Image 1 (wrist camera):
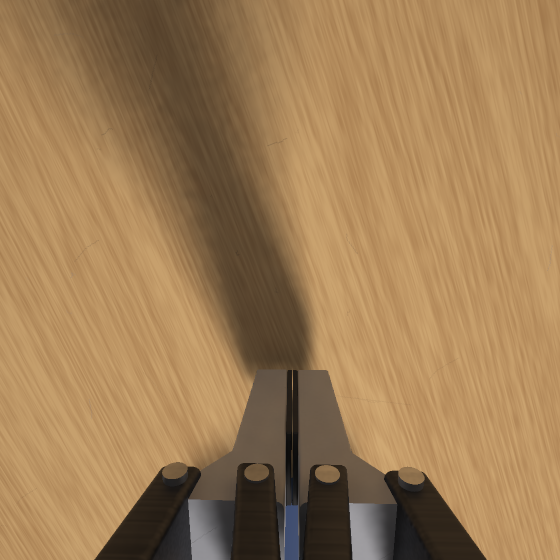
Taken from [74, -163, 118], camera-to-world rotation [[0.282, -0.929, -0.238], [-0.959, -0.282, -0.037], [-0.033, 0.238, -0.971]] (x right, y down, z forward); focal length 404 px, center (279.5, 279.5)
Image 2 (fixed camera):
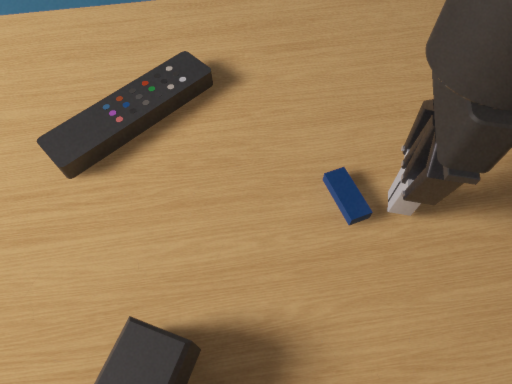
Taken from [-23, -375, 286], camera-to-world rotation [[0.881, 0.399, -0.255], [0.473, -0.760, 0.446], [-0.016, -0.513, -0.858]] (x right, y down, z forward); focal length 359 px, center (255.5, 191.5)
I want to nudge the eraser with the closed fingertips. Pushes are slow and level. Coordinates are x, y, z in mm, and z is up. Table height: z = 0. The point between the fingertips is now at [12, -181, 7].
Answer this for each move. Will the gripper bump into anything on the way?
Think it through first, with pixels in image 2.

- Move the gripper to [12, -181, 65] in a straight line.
Path of the gripper's tip: [399, 203] to [424, 165]
Height above the table: 7 mm to 65 mm
Nothing is in the way.
Answer: No.
